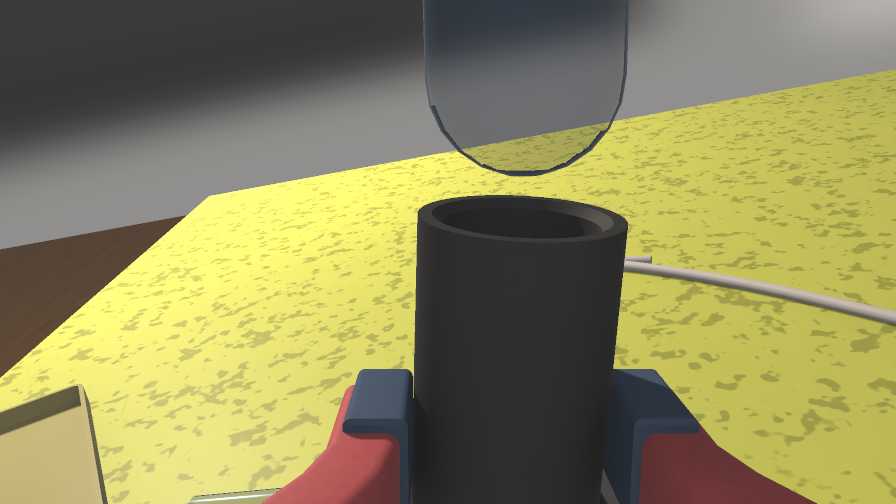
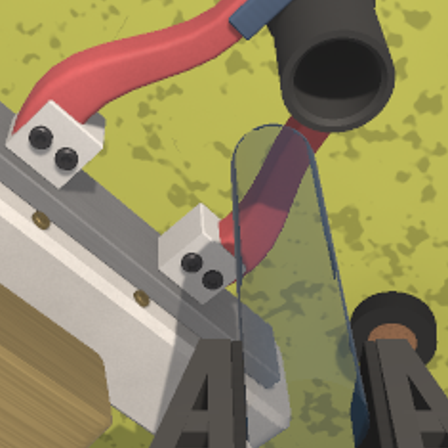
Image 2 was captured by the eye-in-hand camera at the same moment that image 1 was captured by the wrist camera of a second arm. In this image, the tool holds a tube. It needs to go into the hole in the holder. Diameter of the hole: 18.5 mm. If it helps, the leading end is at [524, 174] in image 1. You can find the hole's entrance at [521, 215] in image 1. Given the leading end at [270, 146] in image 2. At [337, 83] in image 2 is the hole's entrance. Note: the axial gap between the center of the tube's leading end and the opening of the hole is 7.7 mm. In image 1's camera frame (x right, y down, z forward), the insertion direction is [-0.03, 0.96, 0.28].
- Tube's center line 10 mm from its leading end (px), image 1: [524, 58]
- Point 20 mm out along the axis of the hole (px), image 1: [533, 33]
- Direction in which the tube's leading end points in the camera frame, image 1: [0.02, 0.97, 0.23]
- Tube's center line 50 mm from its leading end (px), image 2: [289, 292]
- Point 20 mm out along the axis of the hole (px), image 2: [349, 134]
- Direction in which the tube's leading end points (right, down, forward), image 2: [0.00, -0.59, 0.81]
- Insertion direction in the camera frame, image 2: [0.00, -0.65, 0.76]
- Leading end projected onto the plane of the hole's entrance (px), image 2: [268, 127]
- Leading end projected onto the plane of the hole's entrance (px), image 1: [519, 256]

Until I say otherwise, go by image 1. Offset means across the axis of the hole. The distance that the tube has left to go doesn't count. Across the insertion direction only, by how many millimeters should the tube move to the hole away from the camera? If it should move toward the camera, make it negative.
+18 mm

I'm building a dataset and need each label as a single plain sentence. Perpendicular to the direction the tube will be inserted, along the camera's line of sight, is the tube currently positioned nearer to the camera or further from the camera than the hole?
It is positioned nearer to the camera.

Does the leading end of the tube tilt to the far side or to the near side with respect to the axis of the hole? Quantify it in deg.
Near side, 2°

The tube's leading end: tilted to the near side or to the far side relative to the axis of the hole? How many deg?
Near side, 2°

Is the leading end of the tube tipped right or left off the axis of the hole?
Right

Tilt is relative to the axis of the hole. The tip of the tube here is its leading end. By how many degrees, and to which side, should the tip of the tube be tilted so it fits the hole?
3° to the left

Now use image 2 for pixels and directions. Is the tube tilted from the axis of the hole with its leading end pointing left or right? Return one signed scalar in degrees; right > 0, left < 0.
-1
